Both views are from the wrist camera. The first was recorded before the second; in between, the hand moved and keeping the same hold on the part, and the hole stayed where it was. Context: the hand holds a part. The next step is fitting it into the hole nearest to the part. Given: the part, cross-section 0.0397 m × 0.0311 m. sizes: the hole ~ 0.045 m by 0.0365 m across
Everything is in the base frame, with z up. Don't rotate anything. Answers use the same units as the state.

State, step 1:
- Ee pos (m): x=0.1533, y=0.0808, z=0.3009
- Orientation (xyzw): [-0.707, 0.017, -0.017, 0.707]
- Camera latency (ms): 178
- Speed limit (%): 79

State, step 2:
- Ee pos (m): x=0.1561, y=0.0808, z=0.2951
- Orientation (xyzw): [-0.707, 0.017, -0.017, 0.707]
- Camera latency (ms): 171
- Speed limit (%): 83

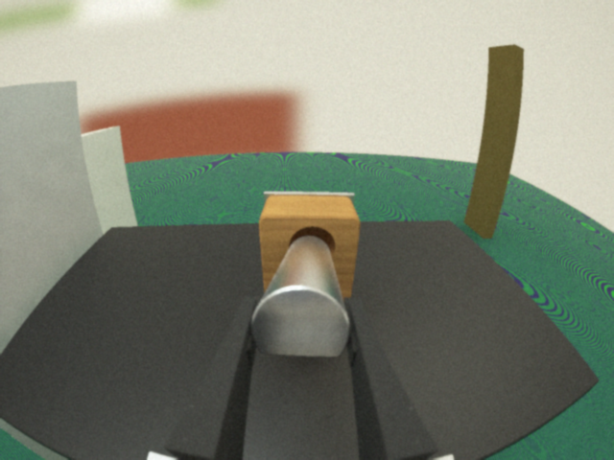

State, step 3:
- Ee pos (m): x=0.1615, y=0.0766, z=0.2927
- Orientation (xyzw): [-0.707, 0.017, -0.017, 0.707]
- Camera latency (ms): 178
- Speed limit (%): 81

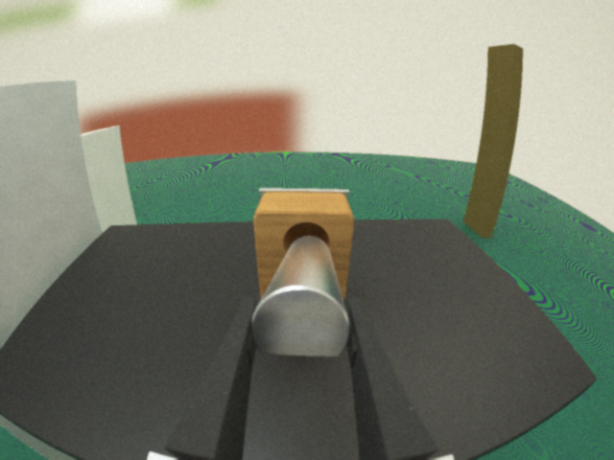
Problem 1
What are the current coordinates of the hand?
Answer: x=0.1615, y=0.0766, z=0.2927

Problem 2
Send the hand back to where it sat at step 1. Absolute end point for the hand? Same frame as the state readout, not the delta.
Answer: x=0.1533, y=0.0808, z=0.3009
